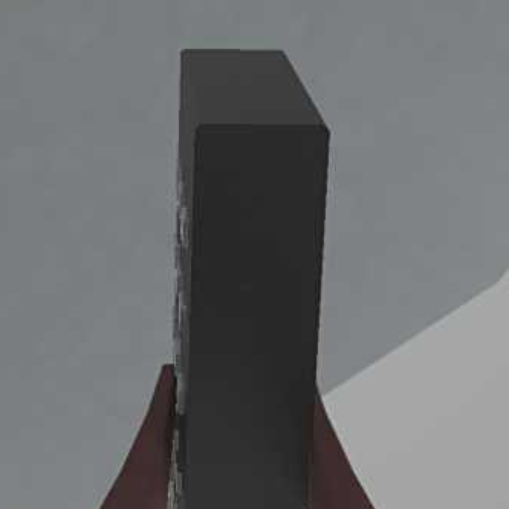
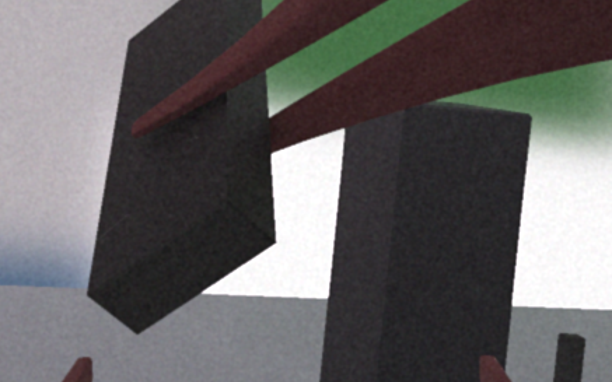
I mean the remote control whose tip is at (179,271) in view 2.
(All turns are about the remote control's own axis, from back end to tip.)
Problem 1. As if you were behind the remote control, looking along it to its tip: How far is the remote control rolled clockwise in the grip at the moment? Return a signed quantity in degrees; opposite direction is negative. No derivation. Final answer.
5
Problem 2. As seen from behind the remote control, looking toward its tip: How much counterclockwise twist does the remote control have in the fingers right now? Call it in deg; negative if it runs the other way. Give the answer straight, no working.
-5
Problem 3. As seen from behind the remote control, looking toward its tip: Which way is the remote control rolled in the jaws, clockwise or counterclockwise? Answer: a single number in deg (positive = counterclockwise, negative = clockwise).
-5
